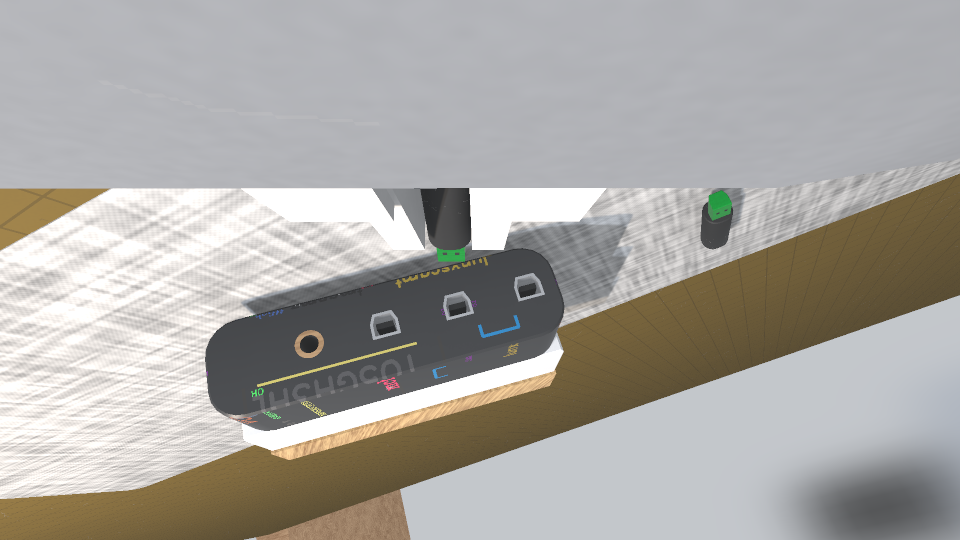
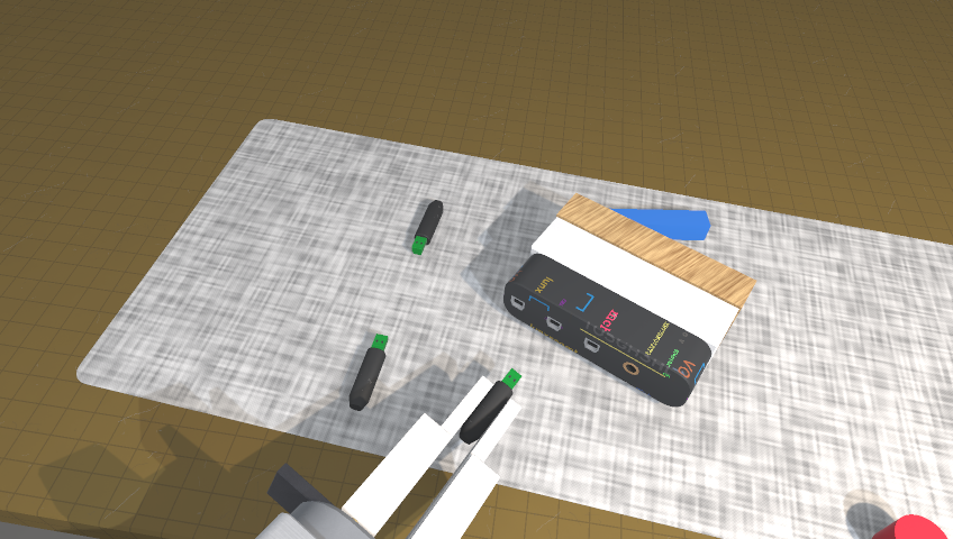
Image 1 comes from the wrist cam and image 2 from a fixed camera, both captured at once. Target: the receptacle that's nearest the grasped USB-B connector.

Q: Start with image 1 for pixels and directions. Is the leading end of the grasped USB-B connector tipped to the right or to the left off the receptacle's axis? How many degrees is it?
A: 0°

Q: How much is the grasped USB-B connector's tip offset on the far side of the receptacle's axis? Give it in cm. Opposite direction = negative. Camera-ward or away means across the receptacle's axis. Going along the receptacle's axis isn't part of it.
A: +0.06

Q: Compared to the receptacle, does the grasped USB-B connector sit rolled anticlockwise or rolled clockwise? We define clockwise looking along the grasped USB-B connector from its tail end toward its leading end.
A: Clockwise

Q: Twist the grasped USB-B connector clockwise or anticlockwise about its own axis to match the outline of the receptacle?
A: Anticlockwise

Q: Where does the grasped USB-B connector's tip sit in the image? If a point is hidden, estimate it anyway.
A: (452, 250)

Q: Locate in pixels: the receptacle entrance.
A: (457, 305)

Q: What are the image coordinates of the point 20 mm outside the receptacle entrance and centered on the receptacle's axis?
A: (455, 284)

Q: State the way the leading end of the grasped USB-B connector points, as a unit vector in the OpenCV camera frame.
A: [-0.01, 0.40, 0.92]

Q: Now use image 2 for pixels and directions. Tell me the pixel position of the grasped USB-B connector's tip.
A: (515, 374)

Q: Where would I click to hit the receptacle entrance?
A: (553, 324)

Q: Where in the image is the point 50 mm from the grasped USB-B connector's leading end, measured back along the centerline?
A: (467, 435)

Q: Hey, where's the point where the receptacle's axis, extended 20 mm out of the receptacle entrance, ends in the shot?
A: (537, 345)

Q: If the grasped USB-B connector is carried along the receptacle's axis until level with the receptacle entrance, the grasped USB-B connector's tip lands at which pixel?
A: (553, 324)

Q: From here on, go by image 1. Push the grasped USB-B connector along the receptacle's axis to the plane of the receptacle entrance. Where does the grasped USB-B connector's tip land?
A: (456, 303)
